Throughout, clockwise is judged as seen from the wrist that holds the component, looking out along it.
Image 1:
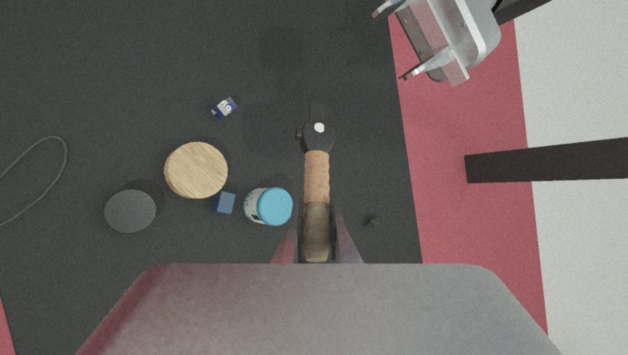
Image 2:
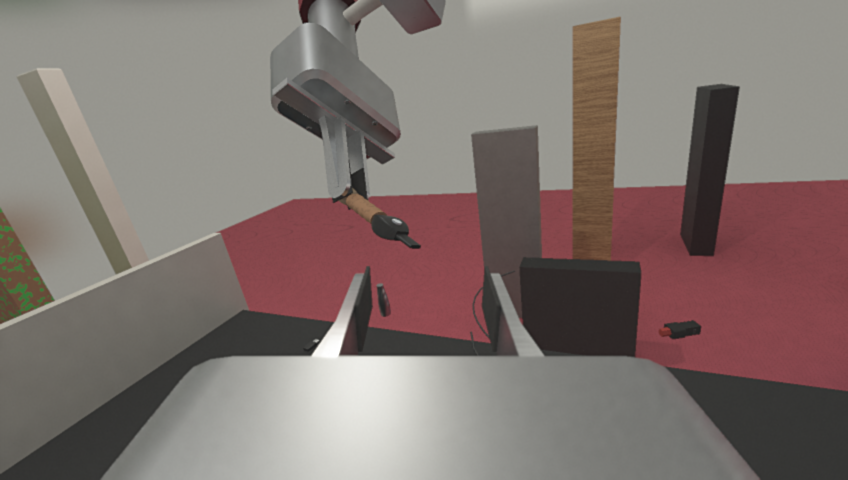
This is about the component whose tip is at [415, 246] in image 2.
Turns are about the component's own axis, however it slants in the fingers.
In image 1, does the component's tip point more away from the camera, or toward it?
Away

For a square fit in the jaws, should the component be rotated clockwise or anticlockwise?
Anticlockwise
